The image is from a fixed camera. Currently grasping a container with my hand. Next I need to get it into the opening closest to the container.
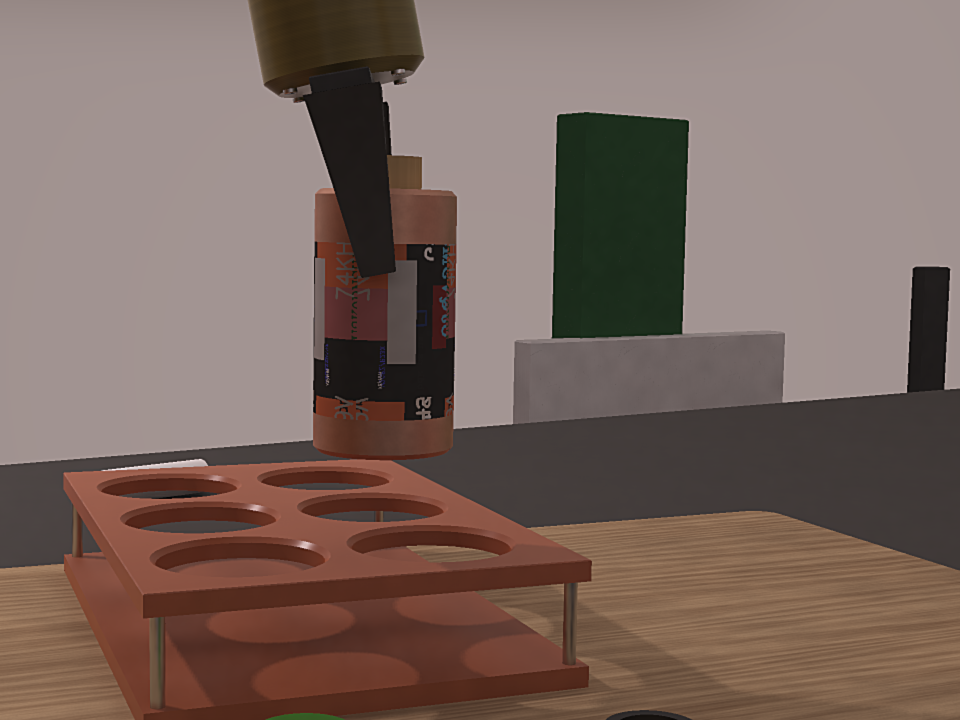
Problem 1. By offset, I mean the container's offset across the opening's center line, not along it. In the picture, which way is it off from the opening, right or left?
left

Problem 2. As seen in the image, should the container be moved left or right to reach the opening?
Right

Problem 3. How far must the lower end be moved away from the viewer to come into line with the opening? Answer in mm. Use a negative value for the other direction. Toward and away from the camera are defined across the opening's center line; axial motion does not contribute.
8.8

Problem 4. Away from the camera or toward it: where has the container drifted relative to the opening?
Toward it
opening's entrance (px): (431, 542)
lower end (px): (383, 449)
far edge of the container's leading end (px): (384, 440)
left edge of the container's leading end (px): (318, 449)
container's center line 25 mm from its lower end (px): (383, 382)
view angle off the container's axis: 81.1 degrees
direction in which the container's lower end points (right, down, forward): [-0.02, 1.00, 0.09]

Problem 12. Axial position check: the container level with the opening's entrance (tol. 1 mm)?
no
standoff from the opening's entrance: 36.7 mm
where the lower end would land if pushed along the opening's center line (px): (381, 547)
